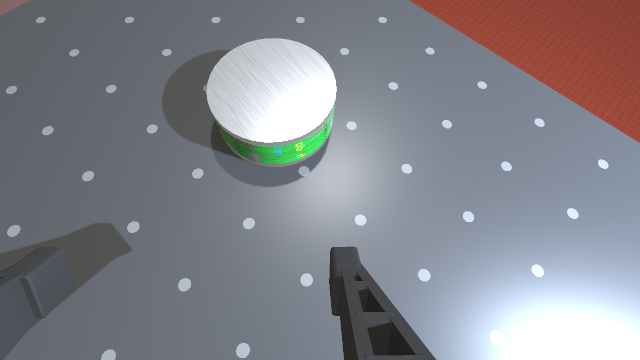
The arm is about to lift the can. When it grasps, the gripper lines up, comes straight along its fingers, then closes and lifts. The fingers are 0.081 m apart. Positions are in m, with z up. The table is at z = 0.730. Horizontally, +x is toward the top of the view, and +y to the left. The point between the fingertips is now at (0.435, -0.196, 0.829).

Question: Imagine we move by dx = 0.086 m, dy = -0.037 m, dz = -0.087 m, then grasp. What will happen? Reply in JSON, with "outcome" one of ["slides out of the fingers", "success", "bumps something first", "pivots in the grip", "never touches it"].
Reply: {"outcome": "bumps something first"}

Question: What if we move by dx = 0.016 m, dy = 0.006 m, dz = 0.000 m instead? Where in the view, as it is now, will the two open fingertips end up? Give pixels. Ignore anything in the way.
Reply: (69, 217) and (312, 217)

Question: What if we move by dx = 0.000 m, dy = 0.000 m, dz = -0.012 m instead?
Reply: (96, 271) and (327, 270)

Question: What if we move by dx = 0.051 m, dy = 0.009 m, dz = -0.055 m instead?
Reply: (154, 182) and (305, 183)

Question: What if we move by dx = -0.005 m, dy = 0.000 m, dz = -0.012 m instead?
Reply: (92, 287) and (327, 285)

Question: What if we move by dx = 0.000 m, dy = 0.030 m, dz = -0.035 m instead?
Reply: (56, 278) and (254, 277)

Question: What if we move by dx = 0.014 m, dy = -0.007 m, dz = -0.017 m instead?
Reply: (132, 235) and (344, 235)

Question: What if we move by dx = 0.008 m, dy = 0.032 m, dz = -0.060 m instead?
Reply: (93, 266) and (258, 265)
